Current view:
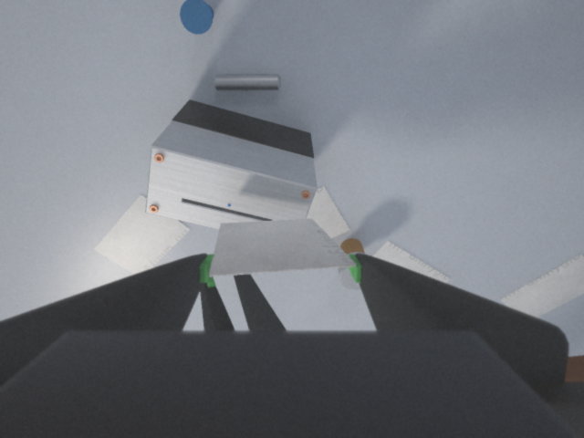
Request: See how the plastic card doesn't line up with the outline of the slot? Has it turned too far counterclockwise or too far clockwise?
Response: counterclockwise
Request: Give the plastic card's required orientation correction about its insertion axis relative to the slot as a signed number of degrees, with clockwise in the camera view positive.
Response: 16°
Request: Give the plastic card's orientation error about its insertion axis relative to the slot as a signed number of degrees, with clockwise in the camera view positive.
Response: -16°
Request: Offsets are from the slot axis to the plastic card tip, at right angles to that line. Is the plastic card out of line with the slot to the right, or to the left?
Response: right
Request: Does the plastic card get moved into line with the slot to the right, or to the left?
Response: left
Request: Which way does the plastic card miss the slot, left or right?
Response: right
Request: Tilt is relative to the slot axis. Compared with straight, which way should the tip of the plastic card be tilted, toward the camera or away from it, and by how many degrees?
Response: Toward the camera, 22°
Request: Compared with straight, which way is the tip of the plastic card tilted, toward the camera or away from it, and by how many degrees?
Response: Away from the camera, 22°
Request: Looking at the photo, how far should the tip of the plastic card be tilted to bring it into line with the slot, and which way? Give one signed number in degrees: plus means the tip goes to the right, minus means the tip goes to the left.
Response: 3°
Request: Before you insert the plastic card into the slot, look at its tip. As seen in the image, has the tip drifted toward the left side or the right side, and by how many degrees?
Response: The left side, 3 degrees
